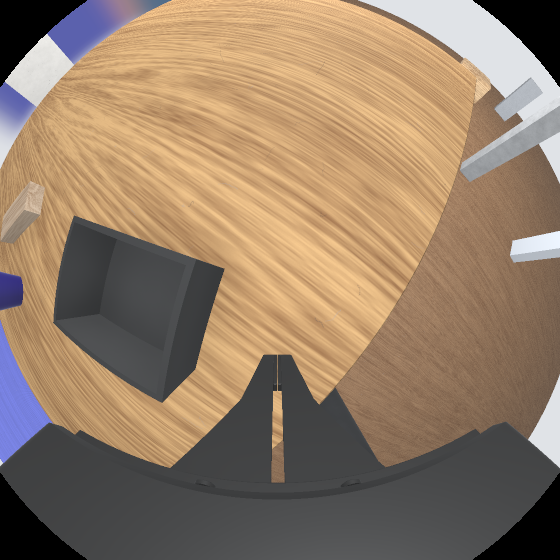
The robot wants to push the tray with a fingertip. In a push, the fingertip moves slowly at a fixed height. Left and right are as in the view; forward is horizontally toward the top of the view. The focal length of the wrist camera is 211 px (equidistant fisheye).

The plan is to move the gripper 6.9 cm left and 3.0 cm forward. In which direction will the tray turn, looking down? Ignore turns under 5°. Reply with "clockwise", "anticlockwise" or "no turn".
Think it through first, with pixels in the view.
The push goes from [277, 357] to [176, 310].
In the view, it goes mostly left.
The center of mass is at [132, 297]. Projected to the push's height, it's at [142, 296].
The push's line passes through the center of mass.
Pushing left, through the center of mass, slides it with almost no turn.
Answer: no turn
